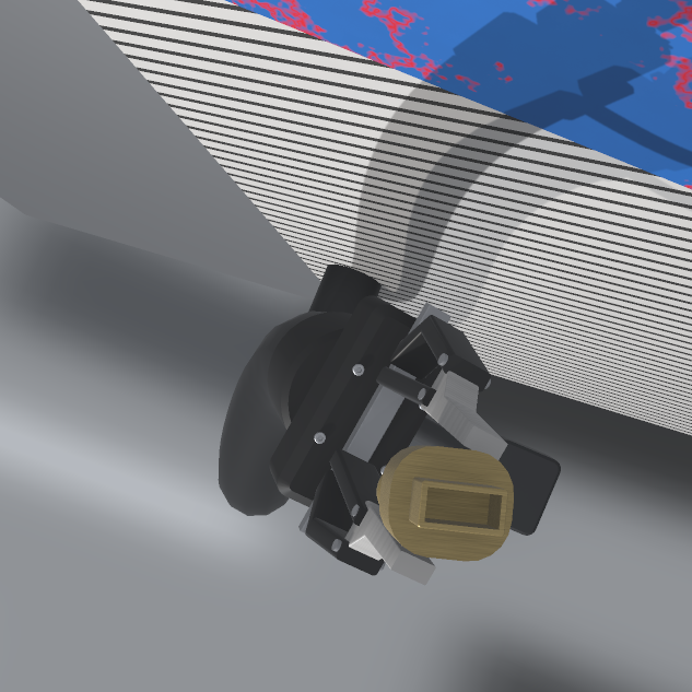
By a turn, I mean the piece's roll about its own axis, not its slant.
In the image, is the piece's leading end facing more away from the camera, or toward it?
toward
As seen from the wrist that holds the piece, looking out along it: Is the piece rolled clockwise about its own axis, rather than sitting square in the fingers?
yes
